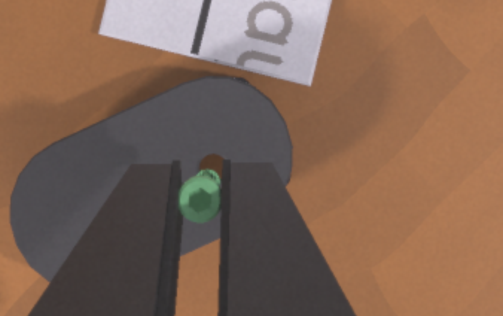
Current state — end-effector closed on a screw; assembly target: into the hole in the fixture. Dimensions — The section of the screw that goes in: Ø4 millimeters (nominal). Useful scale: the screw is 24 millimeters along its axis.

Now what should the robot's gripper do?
It's lined up and straight, so push it straight in.

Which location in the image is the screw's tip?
(207, 181)

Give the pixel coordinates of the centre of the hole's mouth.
(213, 168)

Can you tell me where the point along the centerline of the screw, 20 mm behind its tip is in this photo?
(201, 197)

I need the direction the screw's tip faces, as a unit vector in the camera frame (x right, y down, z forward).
[0.05, 0.01, 1.00]

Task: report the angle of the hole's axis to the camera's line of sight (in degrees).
6°

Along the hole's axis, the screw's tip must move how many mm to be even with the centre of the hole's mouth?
Hard to tell from nearly end-on: roughly 10 to 30 mm. A look from the side would help.

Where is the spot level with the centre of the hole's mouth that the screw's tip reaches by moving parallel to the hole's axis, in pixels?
(212, 169)

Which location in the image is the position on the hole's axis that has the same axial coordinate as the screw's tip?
(208, 179)

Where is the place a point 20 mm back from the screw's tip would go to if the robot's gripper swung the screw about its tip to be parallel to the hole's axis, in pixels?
(201, 196)

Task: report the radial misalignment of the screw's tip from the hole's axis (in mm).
0 mm
